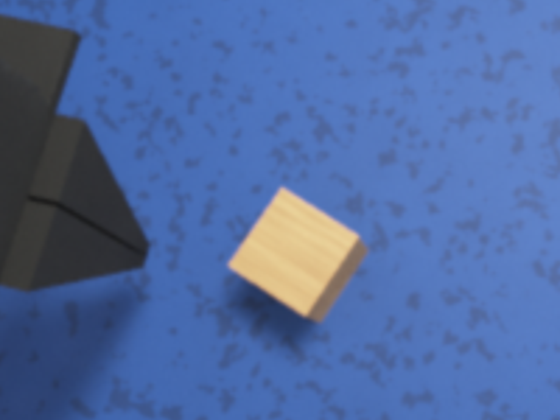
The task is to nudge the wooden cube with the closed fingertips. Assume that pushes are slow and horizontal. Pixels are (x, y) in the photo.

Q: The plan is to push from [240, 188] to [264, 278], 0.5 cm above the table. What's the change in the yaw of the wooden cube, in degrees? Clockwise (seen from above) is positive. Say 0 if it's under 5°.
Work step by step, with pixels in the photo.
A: In the photo, it goes mostly down.
The center of mass is at [301, 257]. Projected to the push's height, it's at [307, 262].
The push's line passes left of the center of mass.
Pushing down, left of the center of mass, turns it counterclockwise.
Answer: -26
